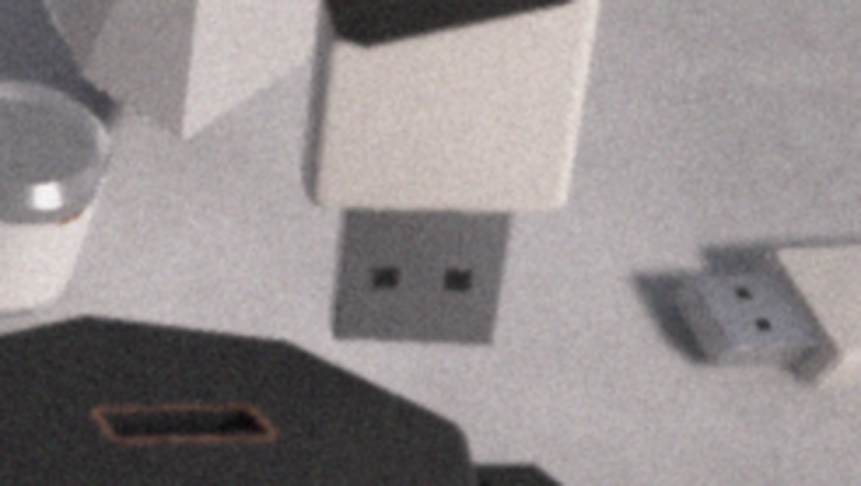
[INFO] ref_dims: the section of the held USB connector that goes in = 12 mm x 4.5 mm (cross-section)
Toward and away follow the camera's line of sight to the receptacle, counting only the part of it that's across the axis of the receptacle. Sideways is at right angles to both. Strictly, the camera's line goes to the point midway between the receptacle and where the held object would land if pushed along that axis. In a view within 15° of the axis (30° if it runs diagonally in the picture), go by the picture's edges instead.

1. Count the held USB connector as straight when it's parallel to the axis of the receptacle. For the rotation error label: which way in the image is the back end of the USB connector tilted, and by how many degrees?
Left, 5°
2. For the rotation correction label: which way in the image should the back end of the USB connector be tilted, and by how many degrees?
Right, 5°
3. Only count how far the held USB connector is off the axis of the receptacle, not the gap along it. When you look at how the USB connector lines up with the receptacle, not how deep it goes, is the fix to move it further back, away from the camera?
No
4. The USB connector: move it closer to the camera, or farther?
Closer
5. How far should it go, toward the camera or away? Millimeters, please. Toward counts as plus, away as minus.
+18.5 mm
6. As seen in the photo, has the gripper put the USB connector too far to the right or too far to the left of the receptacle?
It has put it too far to the right.
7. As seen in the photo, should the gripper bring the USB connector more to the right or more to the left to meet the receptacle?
It should bring it more to the left.
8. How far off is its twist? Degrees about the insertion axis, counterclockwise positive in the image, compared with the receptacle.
-20
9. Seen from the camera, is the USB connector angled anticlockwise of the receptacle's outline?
No
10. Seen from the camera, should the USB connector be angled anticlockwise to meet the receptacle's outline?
Yes
